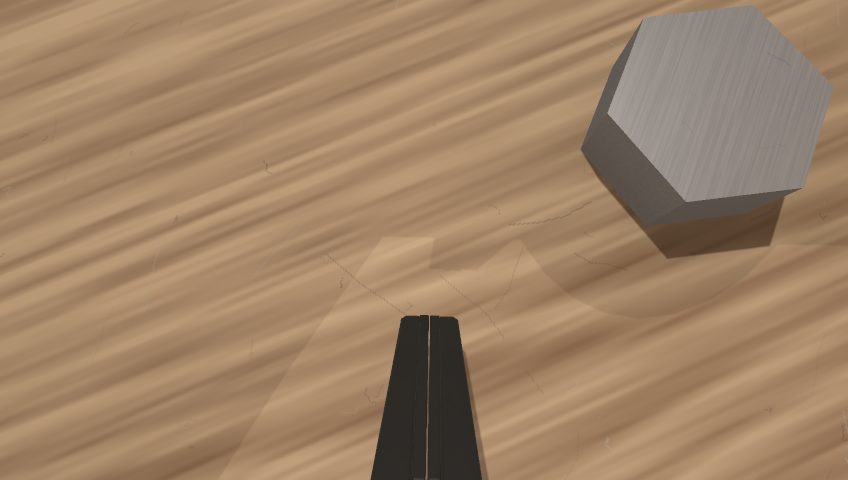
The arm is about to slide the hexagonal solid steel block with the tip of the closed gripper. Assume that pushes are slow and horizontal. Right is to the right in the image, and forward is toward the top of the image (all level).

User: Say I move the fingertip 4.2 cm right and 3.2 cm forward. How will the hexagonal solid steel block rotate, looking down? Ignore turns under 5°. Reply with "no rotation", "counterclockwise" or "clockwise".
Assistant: no rotation

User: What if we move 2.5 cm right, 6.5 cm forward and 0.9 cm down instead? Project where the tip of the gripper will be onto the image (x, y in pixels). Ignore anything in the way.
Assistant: (545, 20)

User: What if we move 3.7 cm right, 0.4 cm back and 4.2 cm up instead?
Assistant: (811, 343)
